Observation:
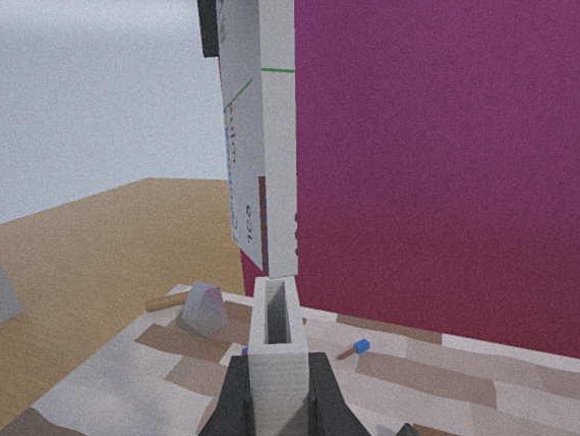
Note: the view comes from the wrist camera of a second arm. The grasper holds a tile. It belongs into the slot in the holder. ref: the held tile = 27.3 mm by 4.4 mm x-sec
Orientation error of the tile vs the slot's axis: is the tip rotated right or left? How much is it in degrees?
0.7 degrees left
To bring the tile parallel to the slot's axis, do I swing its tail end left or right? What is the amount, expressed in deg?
0.7 degrees left
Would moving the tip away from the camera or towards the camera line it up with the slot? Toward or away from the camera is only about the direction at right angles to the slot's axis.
away
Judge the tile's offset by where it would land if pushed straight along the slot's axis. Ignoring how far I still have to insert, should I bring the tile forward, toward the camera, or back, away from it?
I should bring it back.
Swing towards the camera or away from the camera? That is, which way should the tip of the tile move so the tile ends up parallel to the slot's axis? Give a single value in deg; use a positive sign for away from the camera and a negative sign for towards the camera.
+2.7
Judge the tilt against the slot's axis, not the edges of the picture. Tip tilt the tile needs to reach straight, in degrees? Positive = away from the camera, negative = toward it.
+2.7°
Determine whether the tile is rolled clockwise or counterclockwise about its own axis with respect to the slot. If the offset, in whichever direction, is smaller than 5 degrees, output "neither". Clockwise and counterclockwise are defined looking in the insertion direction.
counterclockwise
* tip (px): (257, 254)
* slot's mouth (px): (276, 305)
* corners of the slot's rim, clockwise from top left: (265, 280), (284, 279), (291, 343), (263, 344)
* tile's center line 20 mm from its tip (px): (252, 140)
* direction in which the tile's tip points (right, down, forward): [0.04, 0.97, 0.24]
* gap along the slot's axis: 14.4 mm
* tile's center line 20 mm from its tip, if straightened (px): (251, 140)
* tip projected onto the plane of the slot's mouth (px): (262, 322)
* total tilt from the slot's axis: 2.8 degrees
